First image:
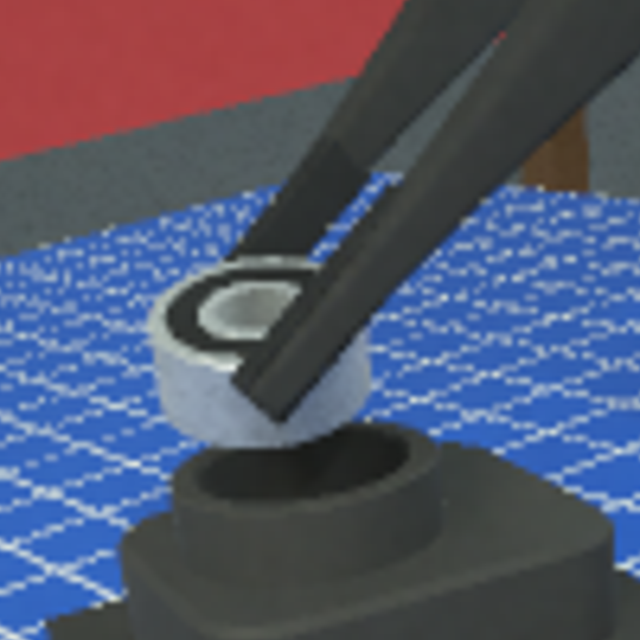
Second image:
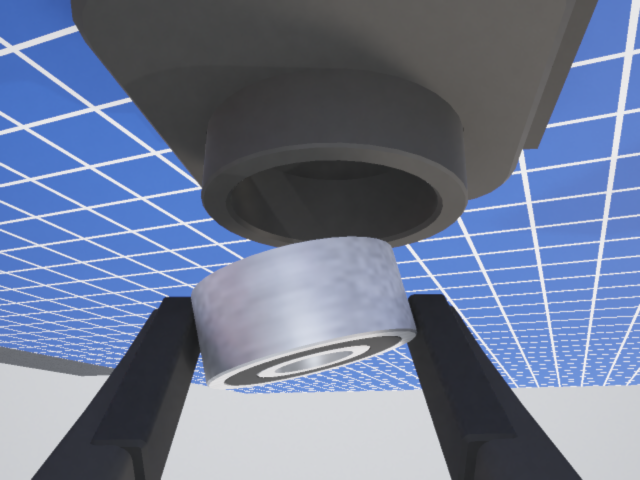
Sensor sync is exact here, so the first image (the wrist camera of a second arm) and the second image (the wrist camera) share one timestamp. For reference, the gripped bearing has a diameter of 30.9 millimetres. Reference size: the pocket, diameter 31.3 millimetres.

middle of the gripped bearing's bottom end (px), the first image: [265, 390]
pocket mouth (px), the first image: [302, 462]
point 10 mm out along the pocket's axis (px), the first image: [293, 395]
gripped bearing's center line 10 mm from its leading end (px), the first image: [258, 328]
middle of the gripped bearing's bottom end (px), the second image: [293, 277]
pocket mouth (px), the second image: [333, 211]
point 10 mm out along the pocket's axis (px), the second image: [333, 274]
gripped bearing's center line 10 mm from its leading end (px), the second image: [309, 341]
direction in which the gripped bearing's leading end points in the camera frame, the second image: [-0.24, -0.92, 0.31]
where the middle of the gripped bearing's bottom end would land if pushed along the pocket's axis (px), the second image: [295, 217]
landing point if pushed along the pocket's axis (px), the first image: [274, 455]

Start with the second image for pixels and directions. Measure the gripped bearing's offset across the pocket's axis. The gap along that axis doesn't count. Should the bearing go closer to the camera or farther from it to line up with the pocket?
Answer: Closer

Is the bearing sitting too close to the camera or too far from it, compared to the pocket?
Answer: Too far

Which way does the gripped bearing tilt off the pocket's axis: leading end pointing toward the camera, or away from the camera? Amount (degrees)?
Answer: 1 deg toward

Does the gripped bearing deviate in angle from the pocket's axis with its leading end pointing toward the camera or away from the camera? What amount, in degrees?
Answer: 1 deg toward

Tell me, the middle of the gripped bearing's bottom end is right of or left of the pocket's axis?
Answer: left

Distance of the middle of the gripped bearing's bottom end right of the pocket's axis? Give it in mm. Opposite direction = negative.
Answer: -5.8

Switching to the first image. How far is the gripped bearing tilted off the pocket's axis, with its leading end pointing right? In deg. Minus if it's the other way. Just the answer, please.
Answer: -2

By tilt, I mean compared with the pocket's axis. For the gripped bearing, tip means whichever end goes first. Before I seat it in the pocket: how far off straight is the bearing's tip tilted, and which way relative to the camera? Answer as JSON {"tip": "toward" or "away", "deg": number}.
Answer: {"tip": "away", "deg": 15}
